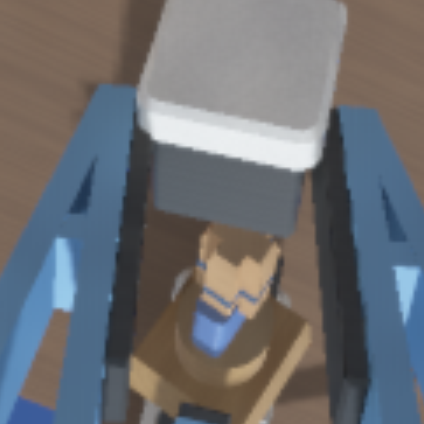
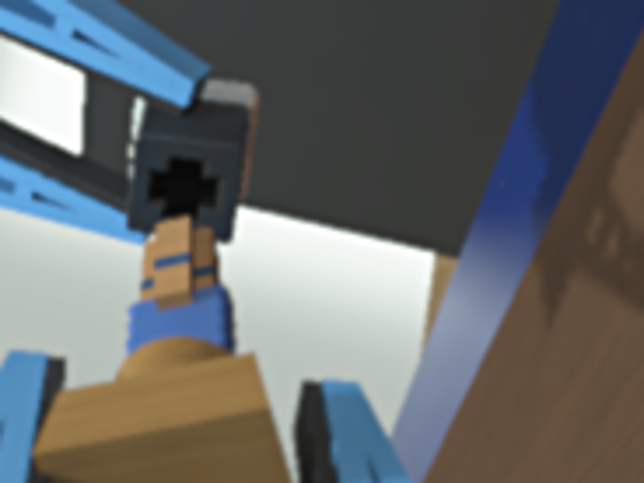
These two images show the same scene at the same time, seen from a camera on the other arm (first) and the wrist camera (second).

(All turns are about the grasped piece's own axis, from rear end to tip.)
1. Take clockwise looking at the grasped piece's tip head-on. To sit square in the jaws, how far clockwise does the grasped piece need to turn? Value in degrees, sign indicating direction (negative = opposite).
-21
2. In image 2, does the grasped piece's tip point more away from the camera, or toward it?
away
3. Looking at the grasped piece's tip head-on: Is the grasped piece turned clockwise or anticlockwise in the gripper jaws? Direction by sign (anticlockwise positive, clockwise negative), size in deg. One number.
-21
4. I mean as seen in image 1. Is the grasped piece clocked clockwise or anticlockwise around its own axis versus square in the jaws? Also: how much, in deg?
21 degrees clockwise
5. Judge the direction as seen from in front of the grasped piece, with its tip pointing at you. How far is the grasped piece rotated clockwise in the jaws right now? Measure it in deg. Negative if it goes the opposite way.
+21
